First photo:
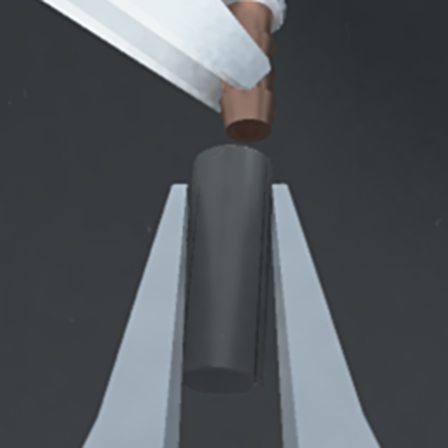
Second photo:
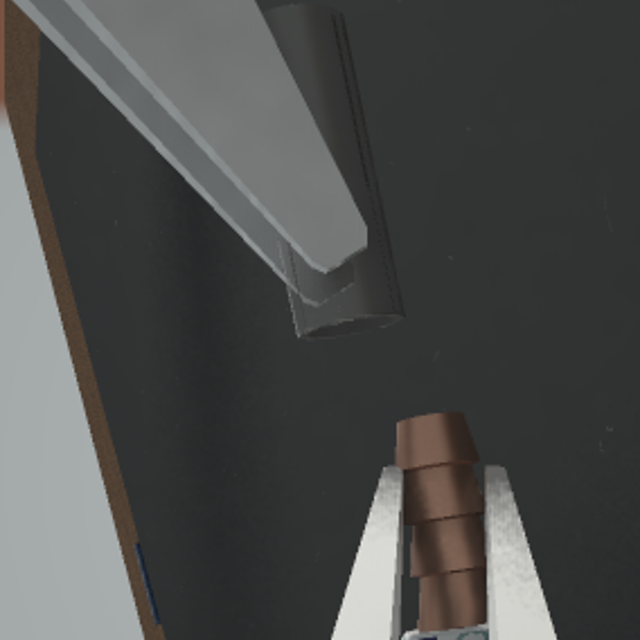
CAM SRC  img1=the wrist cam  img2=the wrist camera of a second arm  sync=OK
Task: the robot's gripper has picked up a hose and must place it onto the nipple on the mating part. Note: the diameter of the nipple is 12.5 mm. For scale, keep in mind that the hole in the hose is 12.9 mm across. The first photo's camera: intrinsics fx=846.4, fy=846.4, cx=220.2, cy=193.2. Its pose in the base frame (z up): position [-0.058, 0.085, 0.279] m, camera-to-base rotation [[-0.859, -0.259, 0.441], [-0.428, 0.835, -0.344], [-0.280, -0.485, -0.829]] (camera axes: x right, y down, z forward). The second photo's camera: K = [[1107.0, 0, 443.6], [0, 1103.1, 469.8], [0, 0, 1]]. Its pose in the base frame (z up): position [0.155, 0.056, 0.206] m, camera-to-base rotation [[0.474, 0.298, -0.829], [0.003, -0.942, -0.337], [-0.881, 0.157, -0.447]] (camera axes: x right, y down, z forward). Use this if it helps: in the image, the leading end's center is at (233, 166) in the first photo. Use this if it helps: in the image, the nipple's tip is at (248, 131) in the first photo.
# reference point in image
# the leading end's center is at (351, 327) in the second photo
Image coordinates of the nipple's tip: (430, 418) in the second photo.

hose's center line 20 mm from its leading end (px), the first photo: (226, 258)
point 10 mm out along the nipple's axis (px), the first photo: (249, 172)
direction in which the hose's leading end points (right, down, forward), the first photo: [0.07, -0.86, 0.51]
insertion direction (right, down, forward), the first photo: [0.00, -0.89, 0.45]
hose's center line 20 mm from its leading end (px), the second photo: (323, 189)
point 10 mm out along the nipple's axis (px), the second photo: (420, 351)
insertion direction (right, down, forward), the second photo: [0.15, 0.99, -0.08]
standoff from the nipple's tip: 14 mm
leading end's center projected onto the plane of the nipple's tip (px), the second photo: (366, 424)
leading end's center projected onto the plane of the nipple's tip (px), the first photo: (233, 106)

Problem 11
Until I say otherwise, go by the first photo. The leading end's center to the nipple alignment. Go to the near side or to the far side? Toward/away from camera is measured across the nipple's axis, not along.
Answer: far side

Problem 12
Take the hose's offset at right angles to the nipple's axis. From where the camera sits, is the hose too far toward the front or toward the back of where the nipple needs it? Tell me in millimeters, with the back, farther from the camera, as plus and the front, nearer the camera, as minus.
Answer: -10 mm

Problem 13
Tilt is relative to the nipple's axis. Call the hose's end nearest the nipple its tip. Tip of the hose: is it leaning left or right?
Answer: Right.

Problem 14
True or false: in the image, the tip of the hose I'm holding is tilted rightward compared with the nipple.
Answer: True

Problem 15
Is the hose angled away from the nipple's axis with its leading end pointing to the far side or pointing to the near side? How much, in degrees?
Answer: 3.8° to the far side

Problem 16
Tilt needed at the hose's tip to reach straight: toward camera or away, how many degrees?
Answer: Toward, 3.8°

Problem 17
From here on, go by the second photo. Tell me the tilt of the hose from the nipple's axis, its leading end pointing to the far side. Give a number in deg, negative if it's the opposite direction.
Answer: 4.6

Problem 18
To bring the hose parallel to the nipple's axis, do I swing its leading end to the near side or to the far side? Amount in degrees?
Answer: 4.6° to the near side
